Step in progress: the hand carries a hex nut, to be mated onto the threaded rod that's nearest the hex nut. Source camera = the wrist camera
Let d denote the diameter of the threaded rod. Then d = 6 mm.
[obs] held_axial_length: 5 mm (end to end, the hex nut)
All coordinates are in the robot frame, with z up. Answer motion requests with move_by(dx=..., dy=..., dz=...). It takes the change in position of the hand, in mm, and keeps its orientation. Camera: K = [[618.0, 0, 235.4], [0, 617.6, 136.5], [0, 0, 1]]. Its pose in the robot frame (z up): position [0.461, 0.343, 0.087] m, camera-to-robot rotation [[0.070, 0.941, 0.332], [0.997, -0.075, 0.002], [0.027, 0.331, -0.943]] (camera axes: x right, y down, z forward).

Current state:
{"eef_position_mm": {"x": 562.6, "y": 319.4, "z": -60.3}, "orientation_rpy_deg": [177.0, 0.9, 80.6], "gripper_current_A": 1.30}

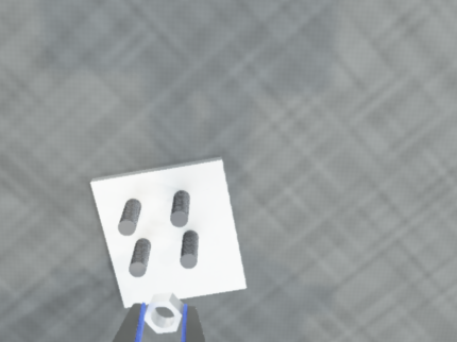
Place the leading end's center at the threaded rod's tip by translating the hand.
move_by(dx=1.0, dy=4.9, dz=-25.8)

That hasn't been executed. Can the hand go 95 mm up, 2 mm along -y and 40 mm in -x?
move_by(dx=-40.0, dy=-2.0, dz=95.0)

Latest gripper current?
1.30 A
